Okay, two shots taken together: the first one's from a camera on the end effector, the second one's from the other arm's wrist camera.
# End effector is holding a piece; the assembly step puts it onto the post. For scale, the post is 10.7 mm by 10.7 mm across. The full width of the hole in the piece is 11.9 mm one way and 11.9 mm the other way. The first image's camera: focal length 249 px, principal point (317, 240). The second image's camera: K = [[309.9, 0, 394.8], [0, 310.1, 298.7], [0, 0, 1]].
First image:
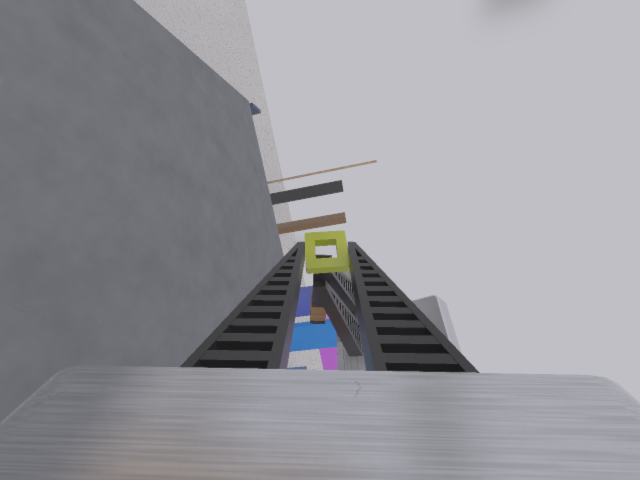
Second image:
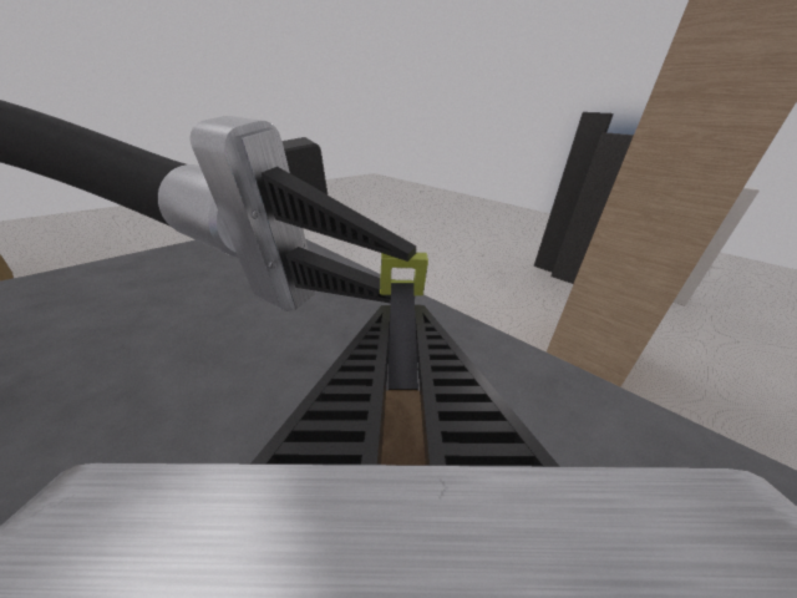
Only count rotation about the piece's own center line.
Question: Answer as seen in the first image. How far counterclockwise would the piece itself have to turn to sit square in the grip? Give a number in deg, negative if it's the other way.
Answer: -4

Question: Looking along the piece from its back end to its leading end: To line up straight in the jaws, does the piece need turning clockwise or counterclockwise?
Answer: clockwise
